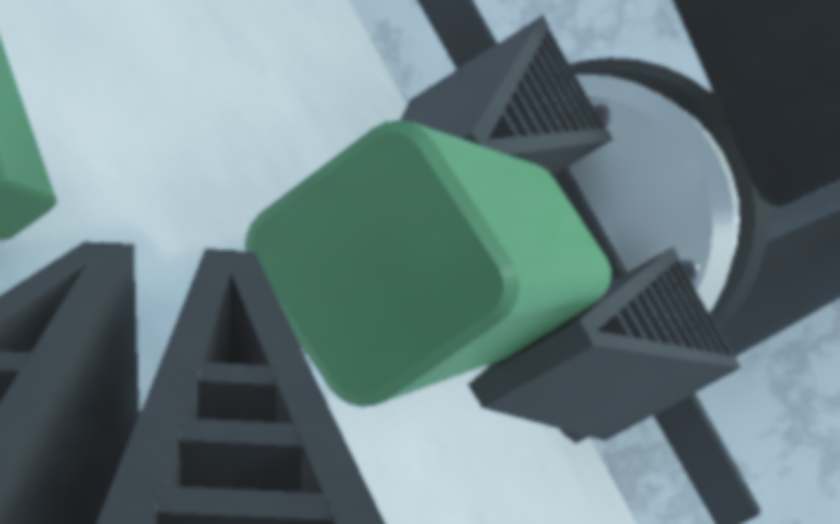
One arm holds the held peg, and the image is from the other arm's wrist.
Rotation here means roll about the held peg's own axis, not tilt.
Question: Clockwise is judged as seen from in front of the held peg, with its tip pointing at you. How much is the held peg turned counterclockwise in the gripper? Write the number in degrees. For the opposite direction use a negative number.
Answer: 4.5
